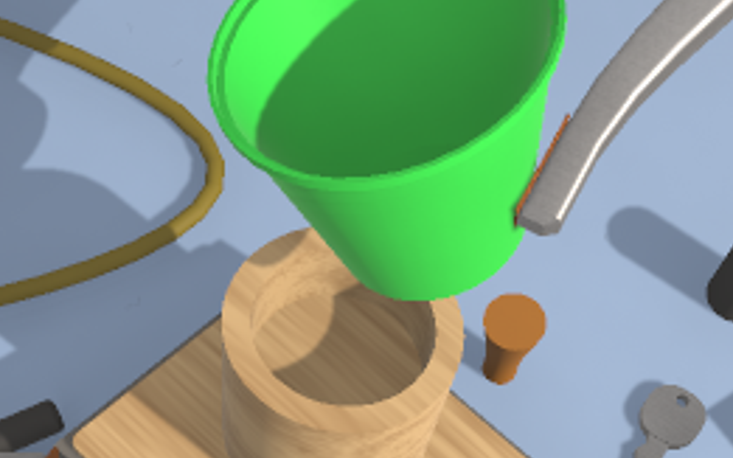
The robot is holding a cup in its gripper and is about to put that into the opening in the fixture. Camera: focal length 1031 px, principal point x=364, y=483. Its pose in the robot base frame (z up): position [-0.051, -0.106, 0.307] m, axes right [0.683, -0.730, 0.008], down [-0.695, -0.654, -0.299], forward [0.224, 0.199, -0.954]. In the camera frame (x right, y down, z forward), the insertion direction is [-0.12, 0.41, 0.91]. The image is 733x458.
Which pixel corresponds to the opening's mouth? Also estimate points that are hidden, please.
x=344, y=323

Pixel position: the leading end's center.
x=431, y=219

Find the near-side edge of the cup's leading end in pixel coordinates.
x=415, y=301

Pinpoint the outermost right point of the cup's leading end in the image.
x=526, y=221

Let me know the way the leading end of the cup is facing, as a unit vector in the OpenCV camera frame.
[0.23, 0.40, 0.89]

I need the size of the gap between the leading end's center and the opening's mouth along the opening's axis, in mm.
27.4

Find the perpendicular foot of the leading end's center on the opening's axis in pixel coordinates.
x=357, y=251

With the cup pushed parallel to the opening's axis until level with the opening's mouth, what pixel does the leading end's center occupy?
x=410, y=293

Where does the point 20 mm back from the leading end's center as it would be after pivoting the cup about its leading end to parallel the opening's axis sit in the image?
x=449, y=154

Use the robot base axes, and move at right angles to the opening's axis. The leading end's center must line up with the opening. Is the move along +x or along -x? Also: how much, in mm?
17.5 mm -x

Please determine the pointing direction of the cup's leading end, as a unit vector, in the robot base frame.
[0.08, -0.26, -0.96]

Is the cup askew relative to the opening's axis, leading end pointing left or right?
right

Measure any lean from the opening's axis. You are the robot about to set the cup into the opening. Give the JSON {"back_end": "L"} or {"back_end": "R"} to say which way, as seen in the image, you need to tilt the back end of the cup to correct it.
{"back_end": "R"}

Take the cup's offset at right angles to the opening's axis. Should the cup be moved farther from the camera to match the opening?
No

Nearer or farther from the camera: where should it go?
nearer
